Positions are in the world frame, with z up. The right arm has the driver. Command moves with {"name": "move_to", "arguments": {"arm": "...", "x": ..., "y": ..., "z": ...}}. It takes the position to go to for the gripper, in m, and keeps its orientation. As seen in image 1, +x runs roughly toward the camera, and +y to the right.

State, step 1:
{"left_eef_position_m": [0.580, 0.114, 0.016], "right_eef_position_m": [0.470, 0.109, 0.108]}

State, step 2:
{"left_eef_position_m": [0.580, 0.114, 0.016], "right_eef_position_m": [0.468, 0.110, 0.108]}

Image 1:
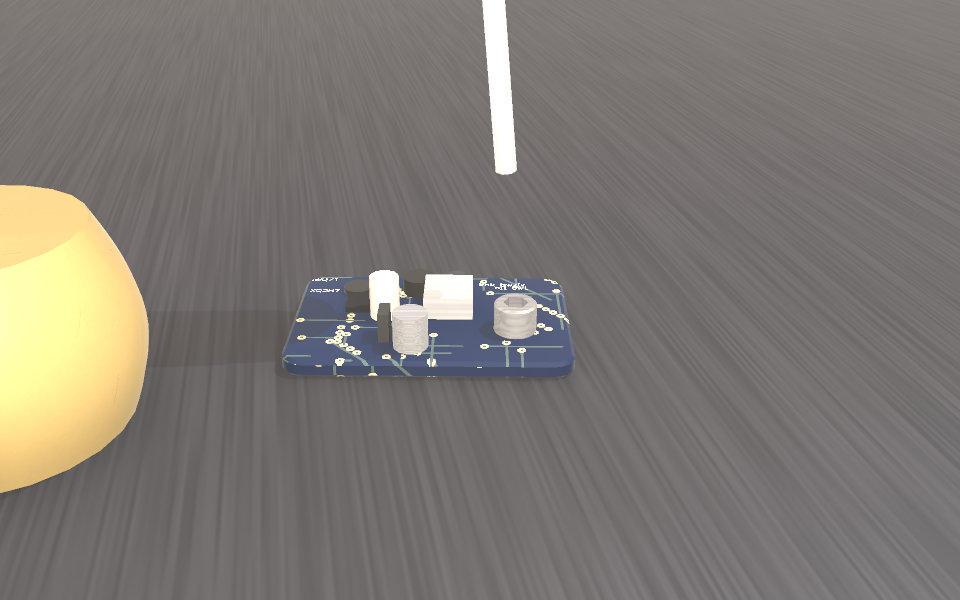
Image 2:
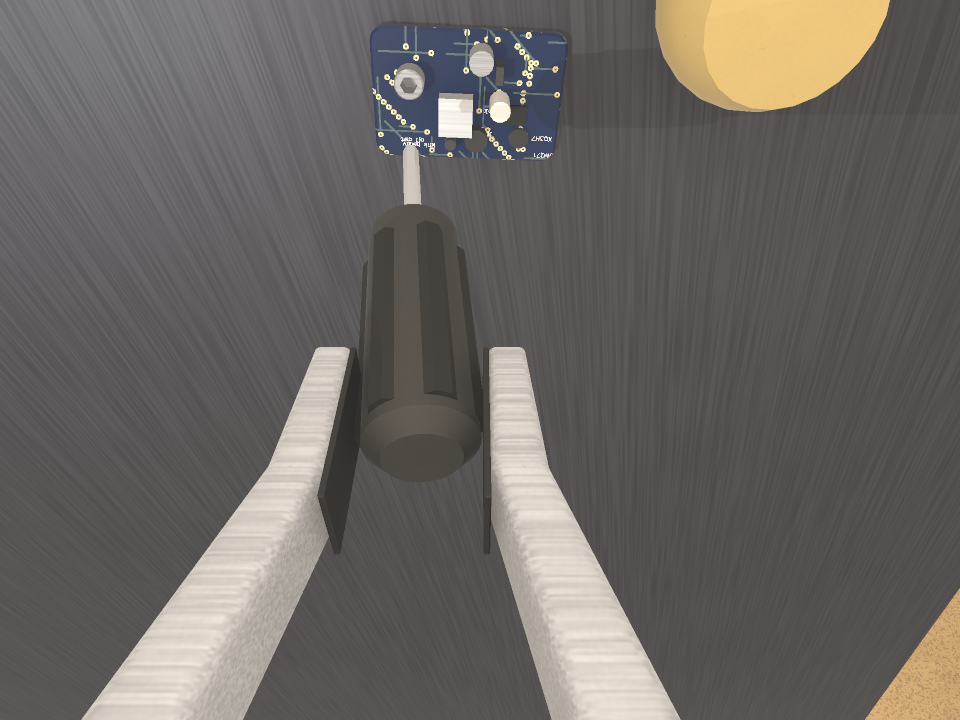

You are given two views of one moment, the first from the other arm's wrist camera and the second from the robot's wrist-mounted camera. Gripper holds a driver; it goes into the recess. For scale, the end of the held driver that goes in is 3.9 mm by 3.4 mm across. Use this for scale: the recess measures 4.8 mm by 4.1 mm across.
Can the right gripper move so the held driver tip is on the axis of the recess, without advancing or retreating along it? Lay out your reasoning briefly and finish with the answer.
Now at [0.468, 0.110, 0.108]
Move by [0.008, 0.002, 0.000]
x: 0.468 + 0.008 = 0.476
y: 0.110 + 0.002 = 0.112
z: 0.108 + 0.000 = 0.108
=> {"name": "move_to", "arguments": {"arm": "right", "x": 0.476, "y": 0.112, "z": 0.108}}
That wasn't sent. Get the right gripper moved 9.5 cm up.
{"name": "move_to", "arguments": {"arm": "right", "x": 0.468, "y": 0.110, "z": 0.203}}
